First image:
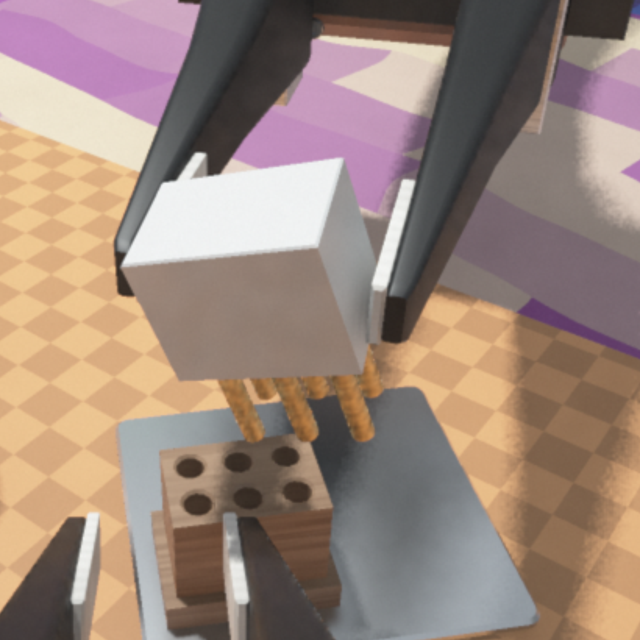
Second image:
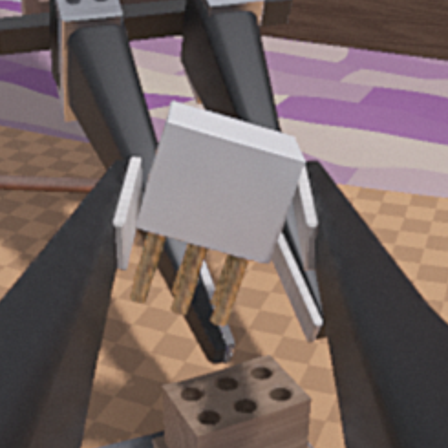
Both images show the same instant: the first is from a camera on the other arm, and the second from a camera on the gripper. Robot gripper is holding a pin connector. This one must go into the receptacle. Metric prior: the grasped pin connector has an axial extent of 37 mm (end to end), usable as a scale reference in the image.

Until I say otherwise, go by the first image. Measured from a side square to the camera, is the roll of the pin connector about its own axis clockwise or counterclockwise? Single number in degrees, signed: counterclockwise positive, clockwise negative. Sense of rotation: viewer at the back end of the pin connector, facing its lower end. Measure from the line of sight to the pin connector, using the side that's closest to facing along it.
-27
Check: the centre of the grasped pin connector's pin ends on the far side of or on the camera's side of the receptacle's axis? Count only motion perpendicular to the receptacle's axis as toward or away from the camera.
camera's side
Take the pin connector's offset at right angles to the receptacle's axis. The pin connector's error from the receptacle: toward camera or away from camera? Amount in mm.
Toward camera, 6.0 mm.
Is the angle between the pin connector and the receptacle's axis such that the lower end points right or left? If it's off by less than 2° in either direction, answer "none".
right
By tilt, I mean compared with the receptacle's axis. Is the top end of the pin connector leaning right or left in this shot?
Left.
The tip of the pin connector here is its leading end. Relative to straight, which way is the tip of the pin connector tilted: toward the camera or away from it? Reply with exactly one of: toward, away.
away
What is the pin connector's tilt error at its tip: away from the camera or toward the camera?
The tip is off by 5° away from the camera.
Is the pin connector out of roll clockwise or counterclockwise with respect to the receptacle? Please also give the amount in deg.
clockwise, 26°
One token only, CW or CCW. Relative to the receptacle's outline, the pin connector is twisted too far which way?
CW
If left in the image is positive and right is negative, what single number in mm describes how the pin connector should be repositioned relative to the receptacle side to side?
+10.2 mm
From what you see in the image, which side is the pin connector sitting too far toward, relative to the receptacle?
The right
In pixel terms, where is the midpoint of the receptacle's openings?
(243, 477)
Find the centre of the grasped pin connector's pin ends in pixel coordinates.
(313, 411)
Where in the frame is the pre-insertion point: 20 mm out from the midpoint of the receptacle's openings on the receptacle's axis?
(244, 383)
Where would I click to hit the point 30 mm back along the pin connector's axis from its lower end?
(248, 252)
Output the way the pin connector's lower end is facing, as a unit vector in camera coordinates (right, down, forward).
[0.35, 0.74, 0.58]
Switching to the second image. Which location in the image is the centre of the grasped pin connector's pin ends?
(179, 301)
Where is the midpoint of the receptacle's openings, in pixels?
(236, 393)
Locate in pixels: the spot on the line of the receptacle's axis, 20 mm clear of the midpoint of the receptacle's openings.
(237, 315)
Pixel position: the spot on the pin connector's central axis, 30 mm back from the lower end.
(225, 162)
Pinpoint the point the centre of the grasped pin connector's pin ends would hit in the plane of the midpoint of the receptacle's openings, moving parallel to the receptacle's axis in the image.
(181, 381)
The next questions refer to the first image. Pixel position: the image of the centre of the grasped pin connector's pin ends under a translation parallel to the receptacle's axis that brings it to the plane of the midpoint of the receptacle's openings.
(306, 510)
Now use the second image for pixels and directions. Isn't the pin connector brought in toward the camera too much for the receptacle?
No
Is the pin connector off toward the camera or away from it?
away
